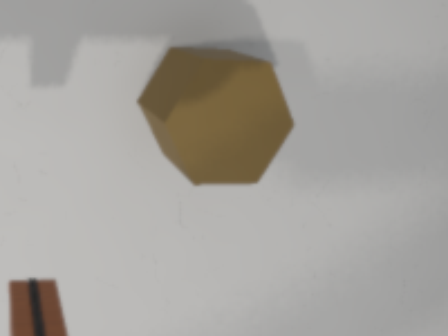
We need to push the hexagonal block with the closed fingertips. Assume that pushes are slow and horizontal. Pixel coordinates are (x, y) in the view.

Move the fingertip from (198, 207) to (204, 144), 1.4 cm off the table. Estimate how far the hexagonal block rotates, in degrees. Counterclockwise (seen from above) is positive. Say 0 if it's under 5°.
0
